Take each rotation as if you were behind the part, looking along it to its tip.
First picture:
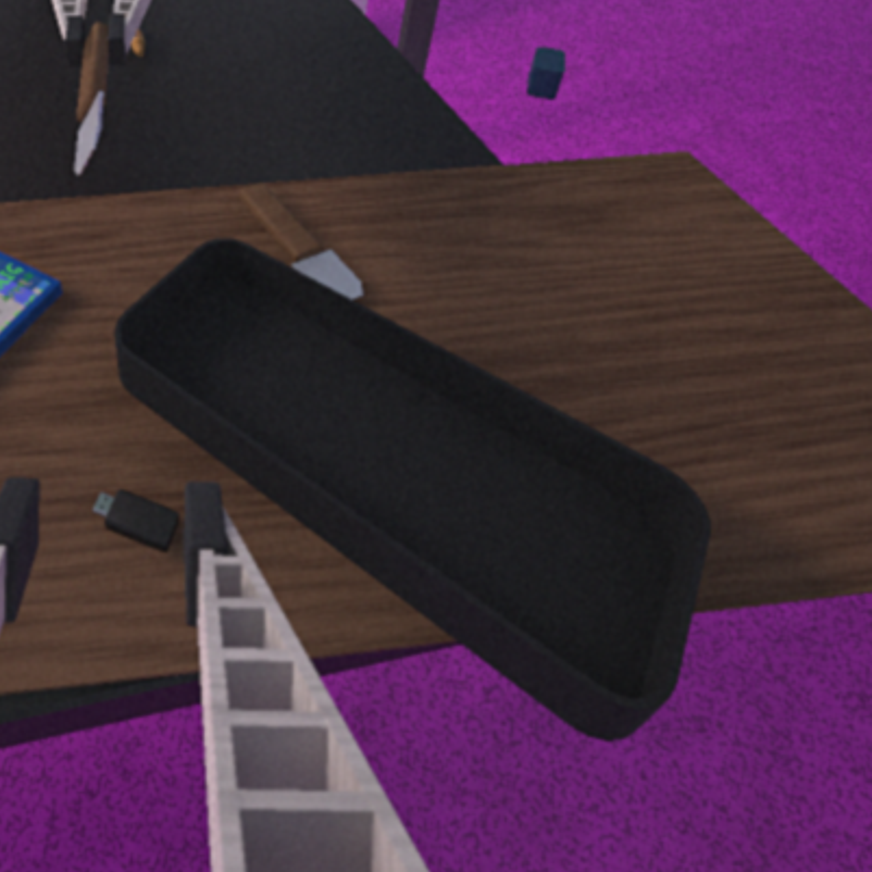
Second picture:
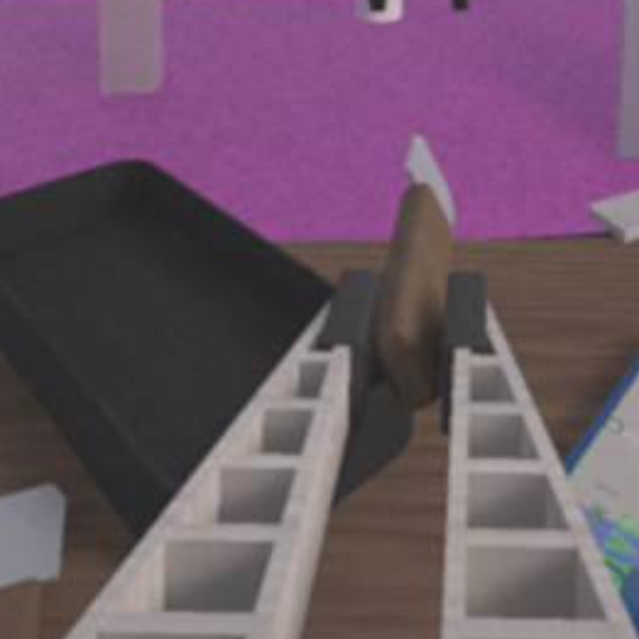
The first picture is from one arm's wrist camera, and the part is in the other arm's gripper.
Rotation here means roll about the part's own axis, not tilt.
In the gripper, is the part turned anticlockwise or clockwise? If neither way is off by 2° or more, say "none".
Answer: Anticlockwise

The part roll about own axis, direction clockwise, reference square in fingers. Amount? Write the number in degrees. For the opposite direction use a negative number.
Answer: -27.4
